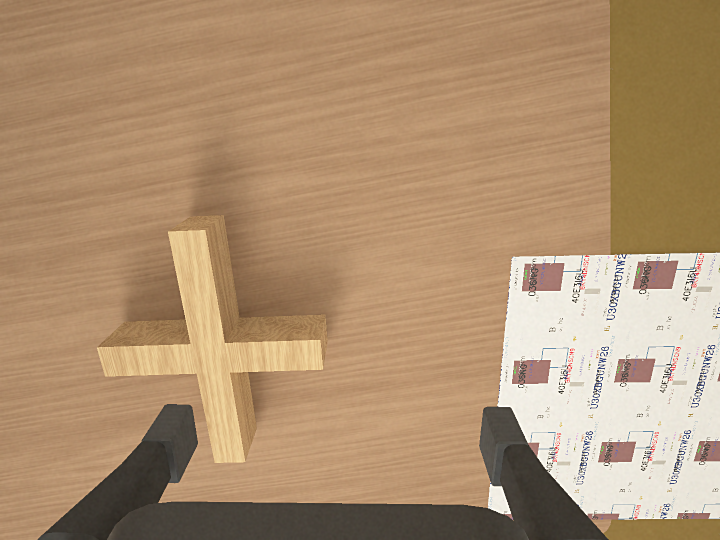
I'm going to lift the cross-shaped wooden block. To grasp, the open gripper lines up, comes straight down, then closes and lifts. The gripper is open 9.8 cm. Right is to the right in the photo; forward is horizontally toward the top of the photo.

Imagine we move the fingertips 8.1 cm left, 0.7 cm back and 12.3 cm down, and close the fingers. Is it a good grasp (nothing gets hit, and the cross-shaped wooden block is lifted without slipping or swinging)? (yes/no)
yes
